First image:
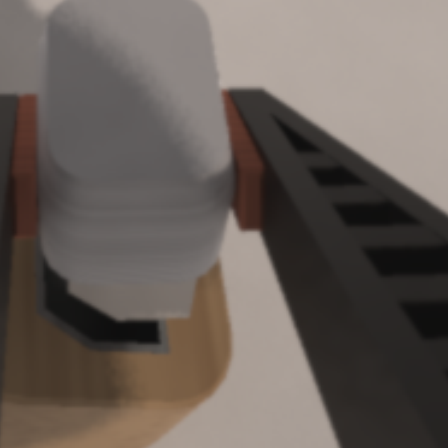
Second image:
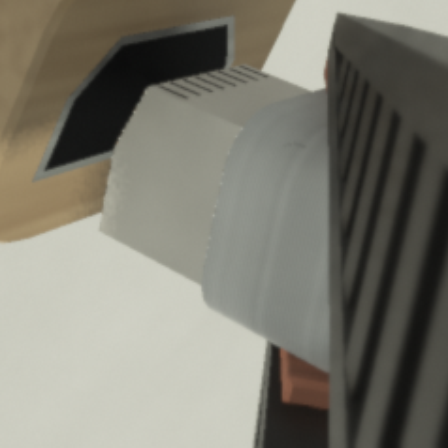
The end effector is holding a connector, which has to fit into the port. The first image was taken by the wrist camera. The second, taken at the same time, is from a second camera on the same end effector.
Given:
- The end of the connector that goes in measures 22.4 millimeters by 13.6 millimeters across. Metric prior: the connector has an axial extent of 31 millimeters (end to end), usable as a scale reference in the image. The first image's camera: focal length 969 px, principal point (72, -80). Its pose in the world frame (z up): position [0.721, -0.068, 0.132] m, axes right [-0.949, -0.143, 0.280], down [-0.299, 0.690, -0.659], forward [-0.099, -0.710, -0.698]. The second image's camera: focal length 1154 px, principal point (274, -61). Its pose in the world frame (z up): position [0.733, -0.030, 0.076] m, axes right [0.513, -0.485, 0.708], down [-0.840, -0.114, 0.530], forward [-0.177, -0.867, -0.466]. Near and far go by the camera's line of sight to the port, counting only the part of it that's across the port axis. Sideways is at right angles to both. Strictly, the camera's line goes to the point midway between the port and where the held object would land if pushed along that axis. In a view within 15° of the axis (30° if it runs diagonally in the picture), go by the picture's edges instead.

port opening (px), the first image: (97, 247)
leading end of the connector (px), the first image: (123, 228)
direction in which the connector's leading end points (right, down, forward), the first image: [0.01, 0.70, 0.71]
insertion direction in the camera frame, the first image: [-0.28, 0.66, 0.70]
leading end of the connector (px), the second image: (184, 138)
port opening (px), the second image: (151, 91)
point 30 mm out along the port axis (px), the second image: (372, 290)
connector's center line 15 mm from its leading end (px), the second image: (310, 195)
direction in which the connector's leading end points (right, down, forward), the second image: [-0.82, -0.26, 0.52]
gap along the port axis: 0.59 cm
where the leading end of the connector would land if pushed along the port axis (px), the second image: (145, 103)
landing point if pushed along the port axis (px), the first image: (108, 249)

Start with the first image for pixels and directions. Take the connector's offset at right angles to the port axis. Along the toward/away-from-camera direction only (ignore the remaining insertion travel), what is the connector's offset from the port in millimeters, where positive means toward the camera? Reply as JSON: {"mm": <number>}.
{"mm": -0.9}

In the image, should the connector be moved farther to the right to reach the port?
No

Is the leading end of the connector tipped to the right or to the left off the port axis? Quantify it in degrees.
right, 15°

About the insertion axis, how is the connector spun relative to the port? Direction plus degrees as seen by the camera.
CW 2°

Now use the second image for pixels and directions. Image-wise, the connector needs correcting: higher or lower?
Higher

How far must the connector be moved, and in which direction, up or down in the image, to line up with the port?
1.3 mm up
